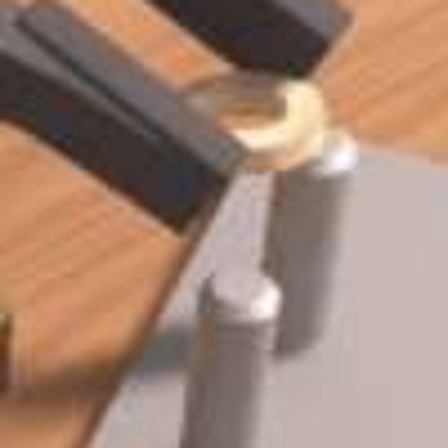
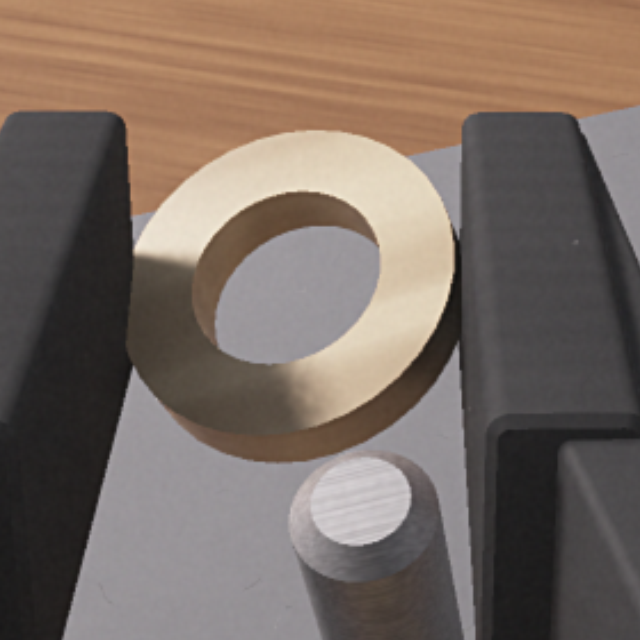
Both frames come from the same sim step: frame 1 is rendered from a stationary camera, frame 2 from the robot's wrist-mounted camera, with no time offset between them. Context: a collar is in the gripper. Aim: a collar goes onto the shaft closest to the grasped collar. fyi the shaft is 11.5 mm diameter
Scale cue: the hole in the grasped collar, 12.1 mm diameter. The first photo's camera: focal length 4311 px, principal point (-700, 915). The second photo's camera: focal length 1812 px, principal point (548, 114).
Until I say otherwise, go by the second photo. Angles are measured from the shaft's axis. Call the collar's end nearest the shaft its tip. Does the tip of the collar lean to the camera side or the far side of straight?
It leans to the far side, by 7°.
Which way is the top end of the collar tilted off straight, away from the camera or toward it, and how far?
Toward the camera, 7 degrees
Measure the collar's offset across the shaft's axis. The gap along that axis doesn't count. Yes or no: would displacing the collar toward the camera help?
No
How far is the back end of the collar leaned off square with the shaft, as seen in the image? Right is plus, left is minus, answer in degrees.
-10°
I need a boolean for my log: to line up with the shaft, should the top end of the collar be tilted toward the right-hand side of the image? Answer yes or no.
yes
